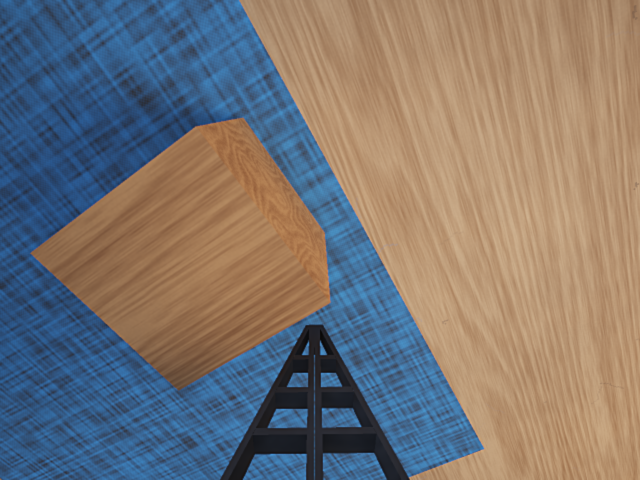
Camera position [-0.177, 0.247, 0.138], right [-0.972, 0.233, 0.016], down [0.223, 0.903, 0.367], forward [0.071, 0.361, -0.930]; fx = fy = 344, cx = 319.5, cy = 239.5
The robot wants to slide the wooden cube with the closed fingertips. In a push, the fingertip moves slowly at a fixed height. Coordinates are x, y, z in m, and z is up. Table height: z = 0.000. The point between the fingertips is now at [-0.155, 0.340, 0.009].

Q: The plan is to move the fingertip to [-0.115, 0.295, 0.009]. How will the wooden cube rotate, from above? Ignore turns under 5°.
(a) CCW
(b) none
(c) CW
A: c

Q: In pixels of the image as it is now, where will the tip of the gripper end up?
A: [195, 263]

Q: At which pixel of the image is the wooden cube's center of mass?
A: [214, 240]

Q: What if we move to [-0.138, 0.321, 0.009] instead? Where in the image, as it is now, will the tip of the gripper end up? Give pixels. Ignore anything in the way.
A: [266, 304]

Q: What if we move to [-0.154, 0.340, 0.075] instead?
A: [312, 476]

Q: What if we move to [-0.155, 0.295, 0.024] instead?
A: [284, 256]
